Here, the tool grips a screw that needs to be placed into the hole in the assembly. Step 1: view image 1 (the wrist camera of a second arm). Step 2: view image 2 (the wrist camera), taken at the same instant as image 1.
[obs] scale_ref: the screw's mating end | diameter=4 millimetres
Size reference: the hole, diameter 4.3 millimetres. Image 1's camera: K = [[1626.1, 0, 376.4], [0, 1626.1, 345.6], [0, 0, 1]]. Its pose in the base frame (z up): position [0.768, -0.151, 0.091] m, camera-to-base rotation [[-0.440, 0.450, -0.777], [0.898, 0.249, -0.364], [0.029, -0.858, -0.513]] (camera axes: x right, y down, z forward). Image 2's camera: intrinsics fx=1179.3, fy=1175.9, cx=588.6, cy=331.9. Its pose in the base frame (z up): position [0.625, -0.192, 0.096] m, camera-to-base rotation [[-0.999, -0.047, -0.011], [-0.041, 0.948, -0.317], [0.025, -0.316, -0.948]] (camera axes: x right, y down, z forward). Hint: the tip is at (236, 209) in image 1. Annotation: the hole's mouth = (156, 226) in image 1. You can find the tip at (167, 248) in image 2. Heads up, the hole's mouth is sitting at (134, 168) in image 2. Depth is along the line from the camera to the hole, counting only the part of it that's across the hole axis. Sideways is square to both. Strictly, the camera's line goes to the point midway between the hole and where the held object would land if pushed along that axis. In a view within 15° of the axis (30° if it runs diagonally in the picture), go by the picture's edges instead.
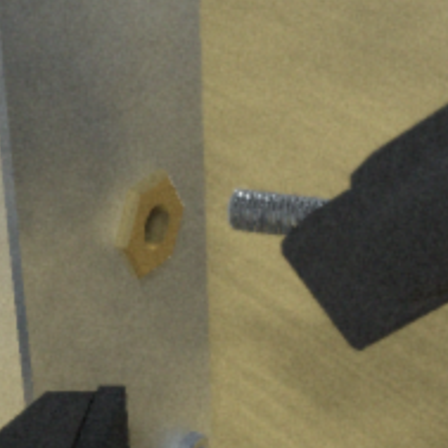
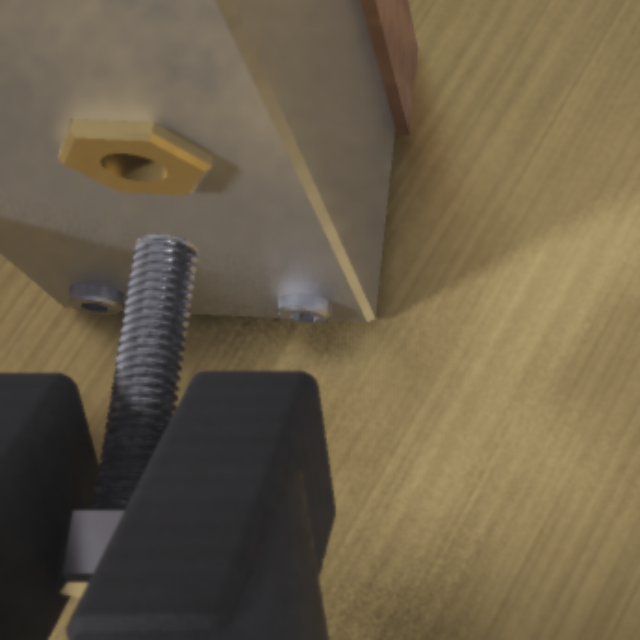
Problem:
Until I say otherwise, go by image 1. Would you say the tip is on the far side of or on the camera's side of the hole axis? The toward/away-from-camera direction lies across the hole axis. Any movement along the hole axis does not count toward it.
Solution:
far side
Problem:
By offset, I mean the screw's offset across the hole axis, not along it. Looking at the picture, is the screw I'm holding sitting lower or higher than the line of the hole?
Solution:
higher
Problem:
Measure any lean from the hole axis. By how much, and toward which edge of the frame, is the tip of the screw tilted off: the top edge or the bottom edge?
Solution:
7° toward the bottom edge
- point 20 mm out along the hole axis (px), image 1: (349, 276)
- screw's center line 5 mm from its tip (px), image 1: (285, 214)
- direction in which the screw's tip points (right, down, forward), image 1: [-0.92, -0.14, 0.37]
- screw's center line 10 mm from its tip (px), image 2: (145, 392)
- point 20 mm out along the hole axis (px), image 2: (81, 457)
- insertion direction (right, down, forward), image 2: [0.04, -0.95, 0.32]
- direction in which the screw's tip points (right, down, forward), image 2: [-0.01, -0.91, 0.41]
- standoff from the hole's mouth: 6.4 mm
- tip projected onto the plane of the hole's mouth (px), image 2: (182, 159)
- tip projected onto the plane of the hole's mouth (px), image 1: (177, 194)
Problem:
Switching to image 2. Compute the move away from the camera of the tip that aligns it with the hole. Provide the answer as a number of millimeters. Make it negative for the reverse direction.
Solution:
2.9
